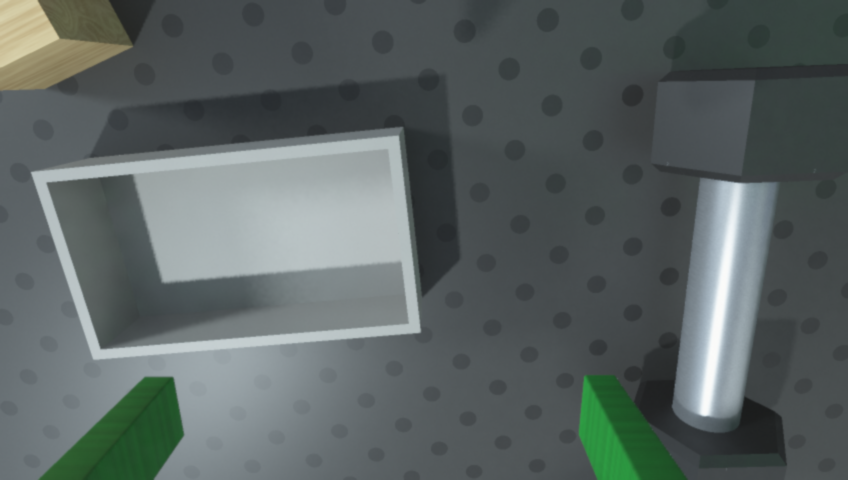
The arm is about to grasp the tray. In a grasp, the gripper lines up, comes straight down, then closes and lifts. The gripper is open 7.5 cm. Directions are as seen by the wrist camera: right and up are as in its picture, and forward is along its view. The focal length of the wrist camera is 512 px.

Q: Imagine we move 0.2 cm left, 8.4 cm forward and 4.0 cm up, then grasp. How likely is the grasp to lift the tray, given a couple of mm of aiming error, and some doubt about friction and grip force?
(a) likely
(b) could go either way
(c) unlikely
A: b

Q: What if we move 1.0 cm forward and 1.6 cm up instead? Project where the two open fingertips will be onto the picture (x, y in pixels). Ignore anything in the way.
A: (201, 313) and (567, 311)

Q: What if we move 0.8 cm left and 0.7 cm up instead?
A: (136, 369) and (538, 368)

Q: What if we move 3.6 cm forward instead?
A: (246, 361) and (538, 360)

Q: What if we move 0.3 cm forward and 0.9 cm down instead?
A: (186, 447) and (576, 447)

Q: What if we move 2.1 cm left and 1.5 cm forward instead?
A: (113, 382) and (460, 381)

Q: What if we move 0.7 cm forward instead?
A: (195, 395) and (570, 394)

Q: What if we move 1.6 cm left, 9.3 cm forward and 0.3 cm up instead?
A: (256, 316) and (459, 315)
